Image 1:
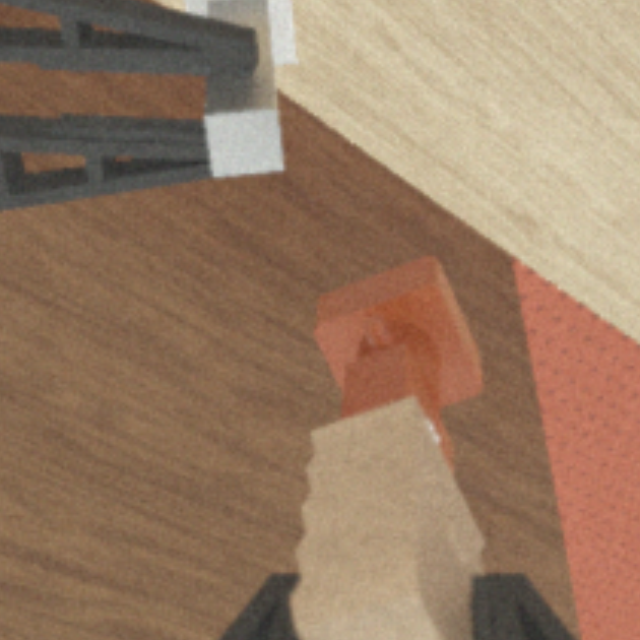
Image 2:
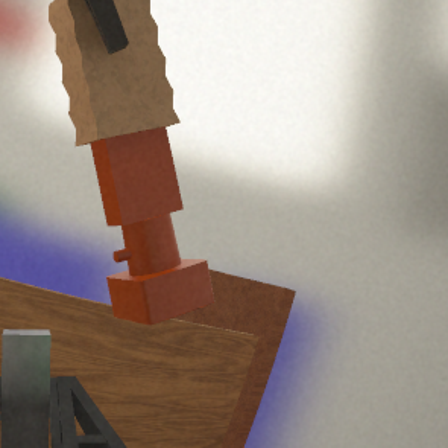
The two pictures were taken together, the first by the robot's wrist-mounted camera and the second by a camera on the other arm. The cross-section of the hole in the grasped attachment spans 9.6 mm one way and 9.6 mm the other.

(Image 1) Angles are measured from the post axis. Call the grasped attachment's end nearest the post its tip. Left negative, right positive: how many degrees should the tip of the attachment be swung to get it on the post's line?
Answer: -6°

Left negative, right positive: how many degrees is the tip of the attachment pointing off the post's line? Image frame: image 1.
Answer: 6°

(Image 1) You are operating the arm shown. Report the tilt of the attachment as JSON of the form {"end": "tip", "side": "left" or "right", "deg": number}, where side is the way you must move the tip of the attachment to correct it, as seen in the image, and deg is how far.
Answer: {"end": "tip", "side": "left", "deg": 6}

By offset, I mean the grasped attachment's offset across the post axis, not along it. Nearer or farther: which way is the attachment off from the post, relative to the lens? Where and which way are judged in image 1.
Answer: Farther

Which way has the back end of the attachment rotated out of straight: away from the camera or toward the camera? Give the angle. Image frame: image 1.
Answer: Toward the camera, 12°

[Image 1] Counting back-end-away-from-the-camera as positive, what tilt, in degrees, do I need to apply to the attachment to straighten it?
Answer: 12 degrees

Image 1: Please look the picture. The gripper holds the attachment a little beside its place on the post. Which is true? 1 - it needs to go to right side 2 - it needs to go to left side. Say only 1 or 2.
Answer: 2

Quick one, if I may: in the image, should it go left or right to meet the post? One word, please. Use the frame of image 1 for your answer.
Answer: left

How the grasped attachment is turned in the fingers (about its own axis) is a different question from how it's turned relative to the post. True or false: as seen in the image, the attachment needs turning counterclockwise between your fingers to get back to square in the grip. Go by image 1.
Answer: False

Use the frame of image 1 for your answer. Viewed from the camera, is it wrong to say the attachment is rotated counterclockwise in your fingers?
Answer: No

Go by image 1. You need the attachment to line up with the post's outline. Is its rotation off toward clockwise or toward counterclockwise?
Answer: It's off toward counterclockwise.
